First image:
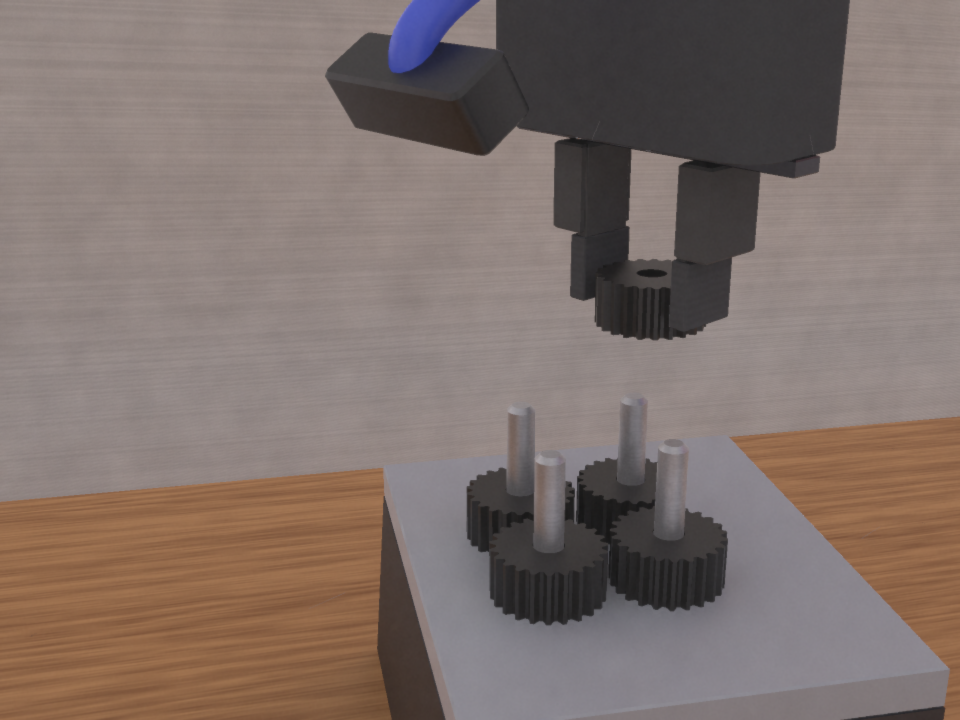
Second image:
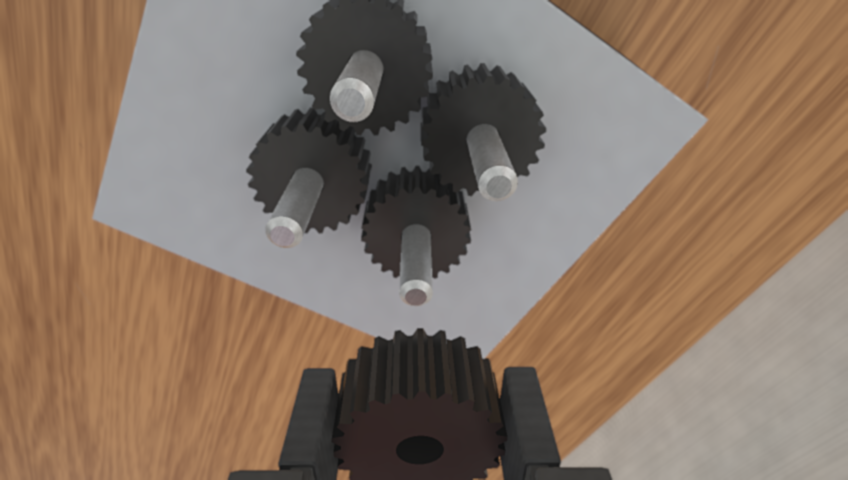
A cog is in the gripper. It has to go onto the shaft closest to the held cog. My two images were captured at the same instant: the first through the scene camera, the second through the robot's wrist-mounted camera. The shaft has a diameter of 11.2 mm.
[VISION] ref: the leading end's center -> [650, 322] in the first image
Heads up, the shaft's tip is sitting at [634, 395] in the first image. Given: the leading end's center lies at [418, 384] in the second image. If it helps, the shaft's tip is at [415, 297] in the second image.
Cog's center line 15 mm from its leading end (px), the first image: [651, 286]
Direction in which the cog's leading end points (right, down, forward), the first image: [0.01, 0.94, 0.34]
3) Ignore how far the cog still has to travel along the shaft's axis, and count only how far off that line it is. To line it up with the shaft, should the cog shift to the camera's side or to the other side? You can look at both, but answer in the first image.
the camera's side
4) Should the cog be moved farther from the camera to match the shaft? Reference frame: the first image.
No
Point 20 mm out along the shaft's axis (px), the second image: [415, 341]
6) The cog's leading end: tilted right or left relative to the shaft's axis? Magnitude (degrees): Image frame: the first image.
1° right
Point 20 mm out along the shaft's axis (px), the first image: [636, 348]
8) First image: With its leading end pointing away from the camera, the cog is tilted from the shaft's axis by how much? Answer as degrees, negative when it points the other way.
-1
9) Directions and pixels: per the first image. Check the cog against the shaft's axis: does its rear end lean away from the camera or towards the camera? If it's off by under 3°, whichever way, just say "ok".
ok
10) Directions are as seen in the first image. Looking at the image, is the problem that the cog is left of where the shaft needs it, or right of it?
It's right of it.
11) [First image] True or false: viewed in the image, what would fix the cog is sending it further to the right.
False
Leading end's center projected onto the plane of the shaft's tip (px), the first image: [647, 389]
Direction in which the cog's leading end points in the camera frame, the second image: [-0.03, -0.54, 0.84]
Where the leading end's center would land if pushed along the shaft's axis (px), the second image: [418, 317]
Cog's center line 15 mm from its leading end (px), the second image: [419, 431]
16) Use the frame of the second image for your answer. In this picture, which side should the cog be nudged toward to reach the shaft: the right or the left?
It should be nudged toward the left.
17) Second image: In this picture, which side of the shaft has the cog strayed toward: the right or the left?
It has strayed toward the right.
